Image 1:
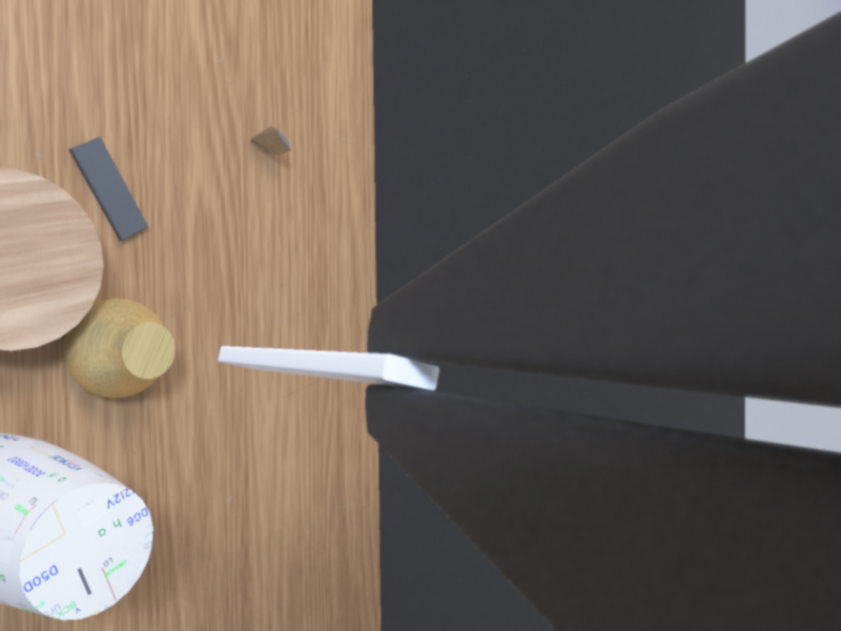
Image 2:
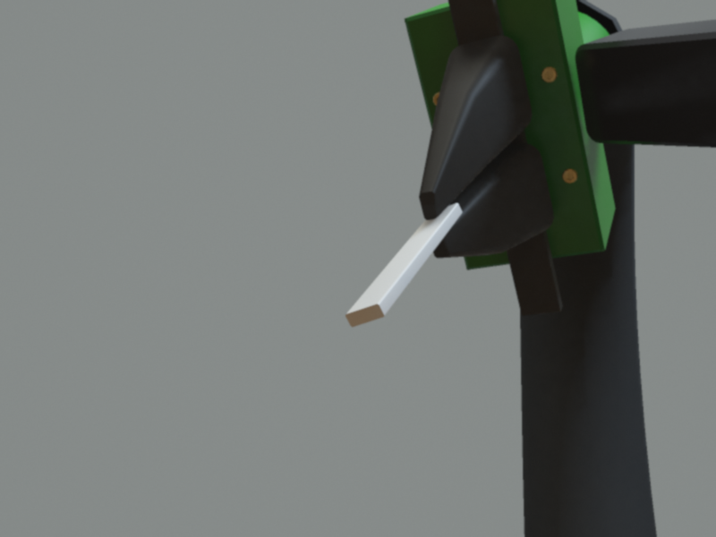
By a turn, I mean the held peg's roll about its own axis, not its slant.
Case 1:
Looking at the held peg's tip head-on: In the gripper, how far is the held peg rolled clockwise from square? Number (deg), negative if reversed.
-12
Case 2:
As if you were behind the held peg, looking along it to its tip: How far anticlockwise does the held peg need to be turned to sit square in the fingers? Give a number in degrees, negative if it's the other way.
12
